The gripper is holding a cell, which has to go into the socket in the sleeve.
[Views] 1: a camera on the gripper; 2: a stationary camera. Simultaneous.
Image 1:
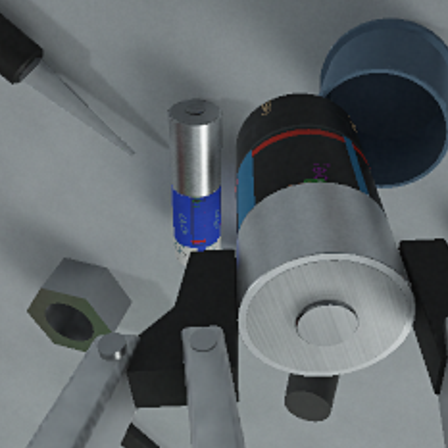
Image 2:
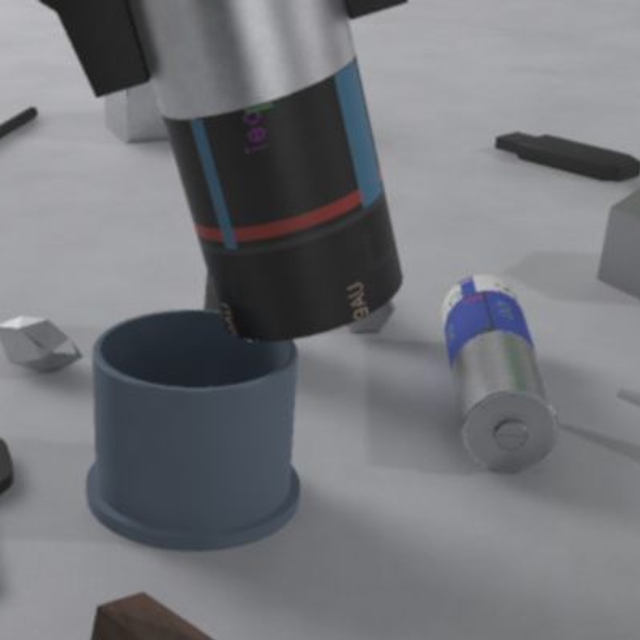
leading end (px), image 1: [296, 147]
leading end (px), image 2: [311, 300]
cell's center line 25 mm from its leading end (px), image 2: [278, 168]
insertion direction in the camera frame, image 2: [0.01, 0.87, 0.50]
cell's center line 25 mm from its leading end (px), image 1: [306, 203]
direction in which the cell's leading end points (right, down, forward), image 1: [-0.01, -0.55, 0.83]
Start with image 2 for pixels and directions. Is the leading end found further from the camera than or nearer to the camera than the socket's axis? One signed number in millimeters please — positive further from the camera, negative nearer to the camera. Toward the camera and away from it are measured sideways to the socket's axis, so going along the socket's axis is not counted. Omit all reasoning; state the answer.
2.8
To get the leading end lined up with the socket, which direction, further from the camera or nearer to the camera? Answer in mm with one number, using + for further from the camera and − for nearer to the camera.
-2.8
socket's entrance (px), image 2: [194, 347]
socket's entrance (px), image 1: [378, 132]
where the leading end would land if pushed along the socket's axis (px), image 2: [308, 344]
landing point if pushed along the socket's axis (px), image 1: [302, 131]
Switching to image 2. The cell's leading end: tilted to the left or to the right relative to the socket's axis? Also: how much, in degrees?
17 deg right
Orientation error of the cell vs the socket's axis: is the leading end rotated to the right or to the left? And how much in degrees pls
17 deg right
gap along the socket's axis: 8.6 mm
